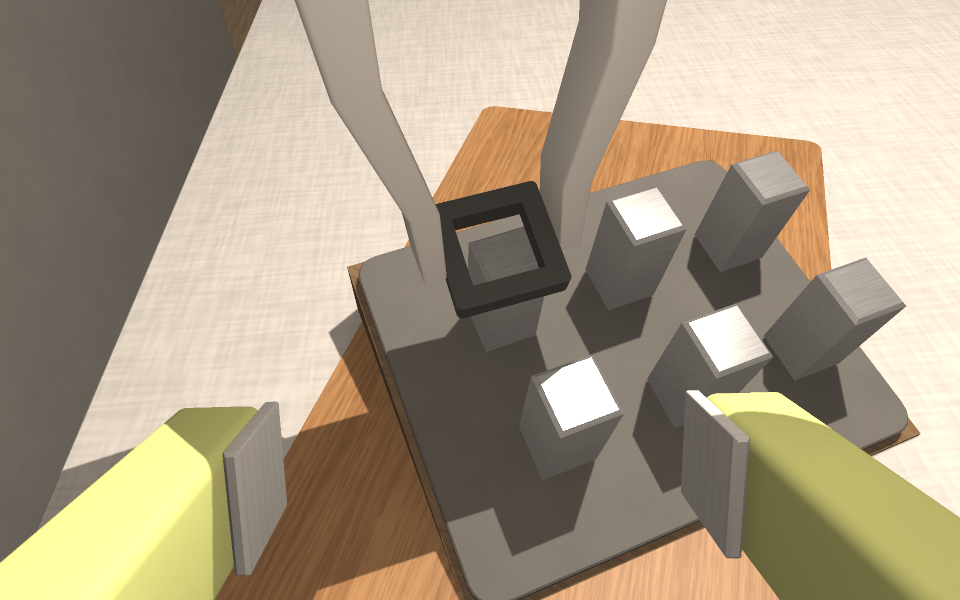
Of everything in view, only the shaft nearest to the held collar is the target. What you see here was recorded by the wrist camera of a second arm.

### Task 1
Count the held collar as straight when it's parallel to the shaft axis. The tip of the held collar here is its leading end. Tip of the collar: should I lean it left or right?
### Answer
Right.
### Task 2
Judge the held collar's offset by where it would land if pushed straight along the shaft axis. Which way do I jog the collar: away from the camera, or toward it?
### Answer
away
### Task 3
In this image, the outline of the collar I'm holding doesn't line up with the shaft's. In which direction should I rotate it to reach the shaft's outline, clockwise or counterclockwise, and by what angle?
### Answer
Counterclockwise, 4°.
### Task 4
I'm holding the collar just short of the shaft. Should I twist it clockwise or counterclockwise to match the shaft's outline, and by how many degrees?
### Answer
Counterclockwise, 4 degrees.
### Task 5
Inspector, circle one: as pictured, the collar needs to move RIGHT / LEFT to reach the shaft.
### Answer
Right
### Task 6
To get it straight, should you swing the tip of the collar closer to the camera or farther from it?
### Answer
closer
